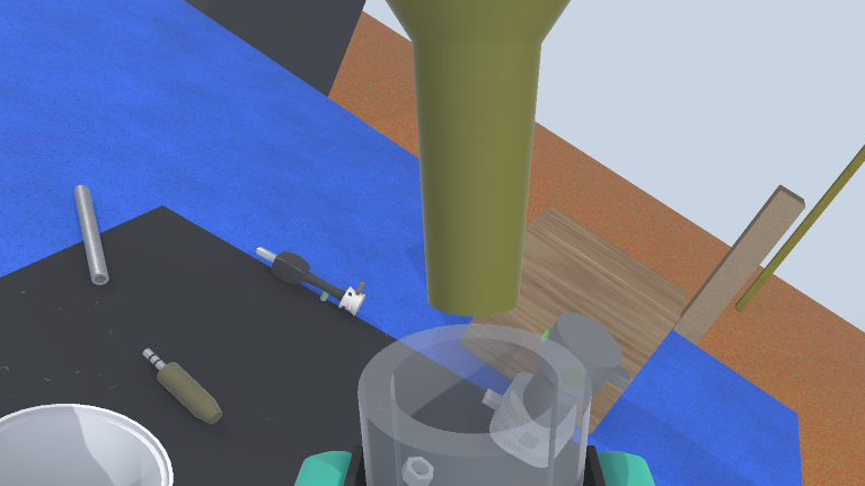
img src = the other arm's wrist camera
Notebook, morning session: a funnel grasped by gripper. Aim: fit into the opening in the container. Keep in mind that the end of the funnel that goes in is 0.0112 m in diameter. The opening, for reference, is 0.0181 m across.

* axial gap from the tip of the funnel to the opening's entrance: 11 mm
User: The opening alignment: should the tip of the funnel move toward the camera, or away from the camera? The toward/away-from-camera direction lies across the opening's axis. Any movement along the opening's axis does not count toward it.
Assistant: away
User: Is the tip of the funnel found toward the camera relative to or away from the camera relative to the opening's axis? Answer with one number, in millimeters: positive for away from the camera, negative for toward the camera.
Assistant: -2
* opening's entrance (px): [474, 380]
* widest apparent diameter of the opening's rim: 168 px
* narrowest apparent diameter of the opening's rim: 95 px
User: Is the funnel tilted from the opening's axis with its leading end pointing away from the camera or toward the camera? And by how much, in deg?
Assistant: toward, 7 degrees
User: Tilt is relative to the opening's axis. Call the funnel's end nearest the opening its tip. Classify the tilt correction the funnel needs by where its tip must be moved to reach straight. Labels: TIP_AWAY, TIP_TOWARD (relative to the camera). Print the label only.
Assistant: TIP_AWAY
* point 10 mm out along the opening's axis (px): [474, 298]
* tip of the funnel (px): [473, 299]
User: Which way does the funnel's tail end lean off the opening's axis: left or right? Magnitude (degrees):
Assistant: right, 1 degree
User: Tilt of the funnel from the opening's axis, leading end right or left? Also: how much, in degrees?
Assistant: left, 1 degree
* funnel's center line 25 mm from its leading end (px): [476, 24]
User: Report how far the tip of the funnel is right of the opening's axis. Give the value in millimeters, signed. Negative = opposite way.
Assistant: 0
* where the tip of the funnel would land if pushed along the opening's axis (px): [473, 390]
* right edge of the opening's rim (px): [558, 380]
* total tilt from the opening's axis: 7 degrees
